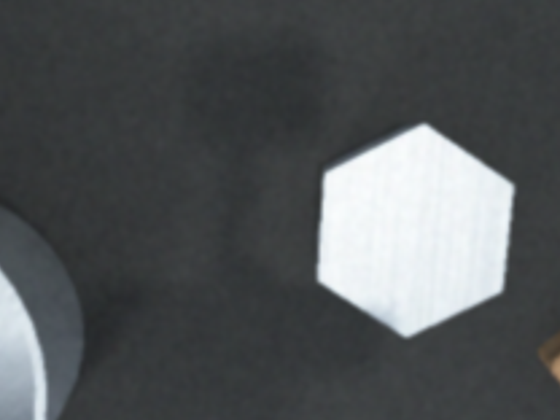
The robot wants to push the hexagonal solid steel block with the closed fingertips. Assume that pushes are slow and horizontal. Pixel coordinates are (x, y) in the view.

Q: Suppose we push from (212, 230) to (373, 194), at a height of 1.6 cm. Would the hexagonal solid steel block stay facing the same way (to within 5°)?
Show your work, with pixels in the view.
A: In the view, it goes mostly right.
The center of mass is at (407, 225).
The push's line passes above the center of mass.
Pushing right, above the center of mass, turns it clockwise.
Answer: No
